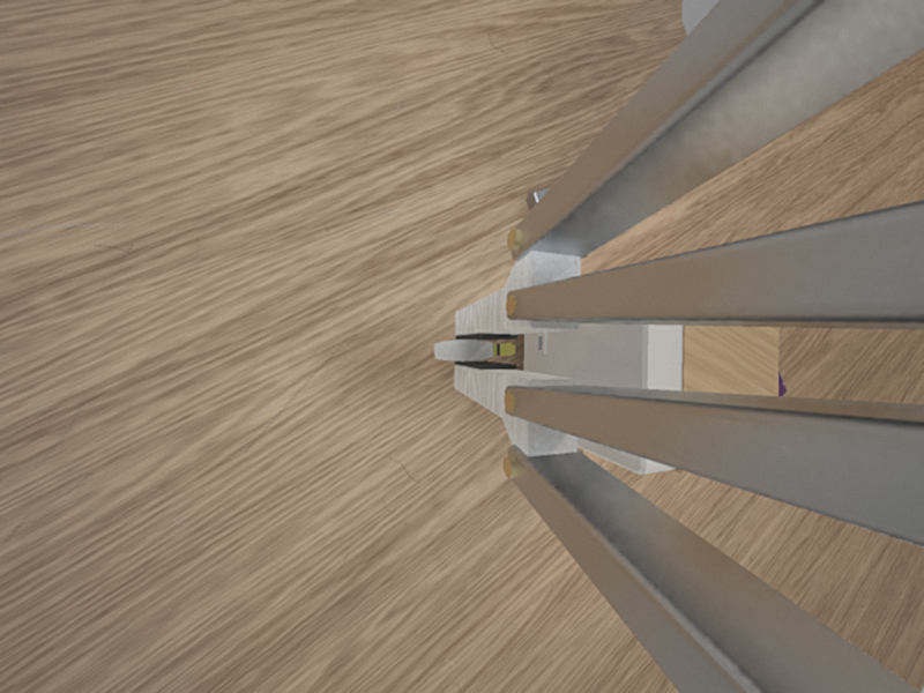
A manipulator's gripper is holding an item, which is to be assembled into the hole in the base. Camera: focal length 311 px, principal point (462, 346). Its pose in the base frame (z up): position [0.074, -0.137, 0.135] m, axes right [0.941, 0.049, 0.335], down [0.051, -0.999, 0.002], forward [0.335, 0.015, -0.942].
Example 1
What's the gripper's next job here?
Shift the item 3 mm up in the image and 2 mm closer to the camera. Then guide it straight in.
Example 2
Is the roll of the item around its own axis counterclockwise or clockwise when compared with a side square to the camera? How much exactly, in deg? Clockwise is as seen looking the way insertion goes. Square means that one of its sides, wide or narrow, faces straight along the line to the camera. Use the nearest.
Can't tell exactly from this view: probably between 17° clockwise and 23° counterclockwise. I'd look again from closer, or from another side.
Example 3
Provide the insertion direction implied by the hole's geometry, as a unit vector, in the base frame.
[1.00, 0.03, 0.00]
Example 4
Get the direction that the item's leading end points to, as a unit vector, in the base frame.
[1.00, 0.07, -0.02]
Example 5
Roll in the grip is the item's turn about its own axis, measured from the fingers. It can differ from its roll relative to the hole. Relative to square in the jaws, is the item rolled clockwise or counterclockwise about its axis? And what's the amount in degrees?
Can't tell exactly from this view: somewhere between 10° clockwise and 29° counterclockwise. I'd look again from closer, or from another side.
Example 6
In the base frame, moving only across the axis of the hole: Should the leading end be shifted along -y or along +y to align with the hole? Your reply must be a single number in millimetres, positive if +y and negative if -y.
+3
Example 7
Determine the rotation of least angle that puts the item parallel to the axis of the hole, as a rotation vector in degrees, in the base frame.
[0, -1, -2]
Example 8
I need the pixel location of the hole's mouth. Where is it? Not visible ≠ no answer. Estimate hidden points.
(540, 342)
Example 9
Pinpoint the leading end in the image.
(514, 349)
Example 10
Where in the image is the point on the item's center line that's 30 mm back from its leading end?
(445, 350)
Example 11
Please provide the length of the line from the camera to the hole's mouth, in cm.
13.4 cm
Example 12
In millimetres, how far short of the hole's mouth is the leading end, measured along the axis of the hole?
11 mm
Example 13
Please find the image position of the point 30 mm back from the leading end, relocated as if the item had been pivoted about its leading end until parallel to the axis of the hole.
(444, 347)
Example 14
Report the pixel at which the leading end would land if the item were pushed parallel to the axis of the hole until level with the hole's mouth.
(537, 349)
